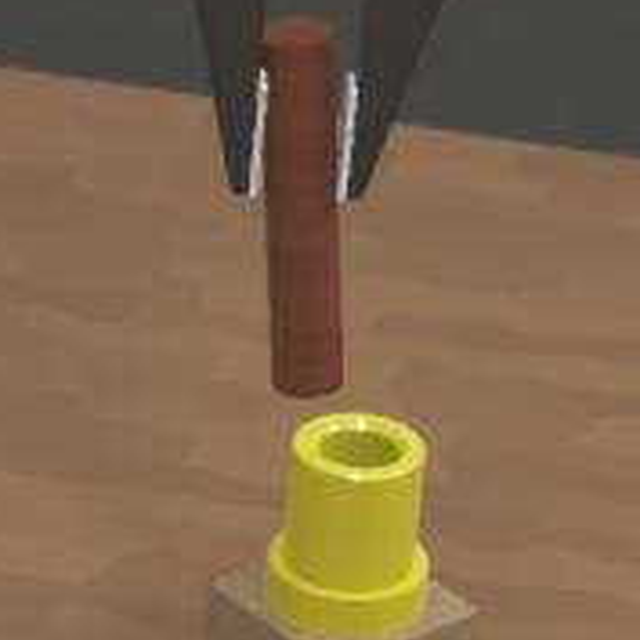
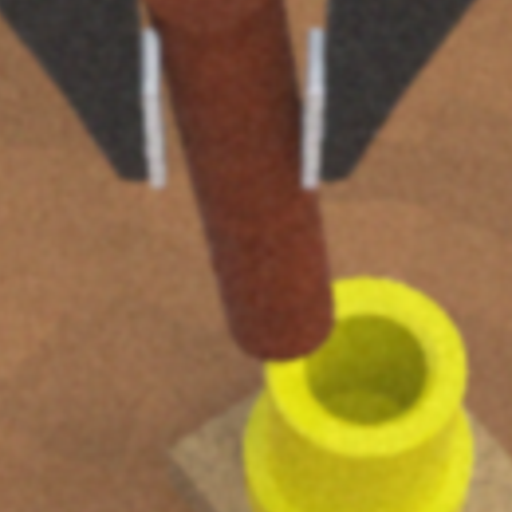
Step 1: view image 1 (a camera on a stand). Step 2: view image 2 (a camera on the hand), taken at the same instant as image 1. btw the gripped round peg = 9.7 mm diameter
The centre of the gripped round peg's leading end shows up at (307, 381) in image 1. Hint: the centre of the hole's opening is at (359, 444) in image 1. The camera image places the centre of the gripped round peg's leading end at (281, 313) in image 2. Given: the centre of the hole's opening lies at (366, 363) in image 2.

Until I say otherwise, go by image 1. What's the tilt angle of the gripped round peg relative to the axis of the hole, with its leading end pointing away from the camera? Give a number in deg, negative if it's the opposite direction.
1
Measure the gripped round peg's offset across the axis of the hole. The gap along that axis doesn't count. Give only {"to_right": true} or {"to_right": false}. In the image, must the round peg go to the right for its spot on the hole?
{"to_right": true}
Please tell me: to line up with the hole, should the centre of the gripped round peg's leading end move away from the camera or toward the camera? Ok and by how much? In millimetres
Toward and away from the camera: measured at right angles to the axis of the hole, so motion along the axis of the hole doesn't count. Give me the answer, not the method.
Away, 1 mm
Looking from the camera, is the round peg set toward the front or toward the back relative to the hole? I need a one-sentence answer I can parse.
It is set toward the front.
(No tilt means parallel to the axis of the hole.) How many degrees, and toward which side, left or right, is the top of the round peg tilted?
6 degrees, left
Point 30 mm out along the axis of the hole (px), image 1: (378, 245)
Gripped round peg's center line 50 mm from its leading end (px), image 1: (296, 41)
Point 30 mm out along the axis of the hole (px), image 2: (381, 191)
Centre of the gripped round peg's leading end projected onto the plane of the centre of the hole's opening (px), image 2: (280, 362)
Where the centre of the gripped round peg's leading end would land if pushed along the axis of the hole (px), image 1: (302, 441)
